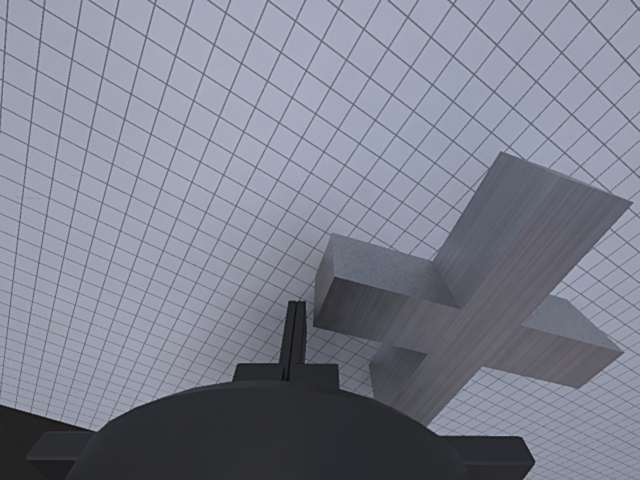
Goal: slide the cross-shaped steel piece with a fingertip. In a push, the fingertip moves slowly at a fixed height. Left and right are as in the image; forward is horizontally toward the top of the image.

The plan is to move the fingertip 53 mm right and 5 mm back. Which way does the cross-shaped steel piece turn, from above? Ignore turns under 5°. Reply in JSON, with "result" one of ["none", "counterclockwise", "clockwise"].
{"result": "none"}

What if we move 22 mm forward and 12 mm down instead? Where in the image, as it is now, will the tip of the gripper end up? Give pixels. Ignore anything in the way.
(298, 252)
